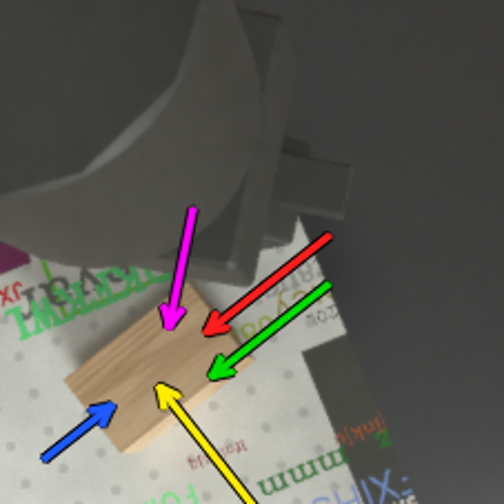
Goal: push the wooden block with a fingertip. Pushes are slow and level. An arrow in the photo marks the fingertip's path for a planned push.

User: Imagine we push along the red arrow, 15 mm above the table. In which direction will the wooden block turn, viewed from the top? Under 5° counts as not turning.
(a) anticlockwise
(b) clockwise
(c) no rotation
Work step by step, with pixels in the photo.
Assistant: The push goes from (328, 236) to (207, 331).
In the photo, it goes mostly left.
The center of mass is at (162, 369).
The push's line passes through the center of mass.
Pushing left, through the center of mass, slides it with almost no turn.
Answer: c
